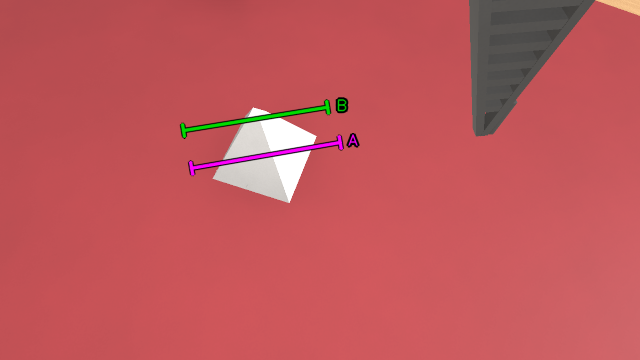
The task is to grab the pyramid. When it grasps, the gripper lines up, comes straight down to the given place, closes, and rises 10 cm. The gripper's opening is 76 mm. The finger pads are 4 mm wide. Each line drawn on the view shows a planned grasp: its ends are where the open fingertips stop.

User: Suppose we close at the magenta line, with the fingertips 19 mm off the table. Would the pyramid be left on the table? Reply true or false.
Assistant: true
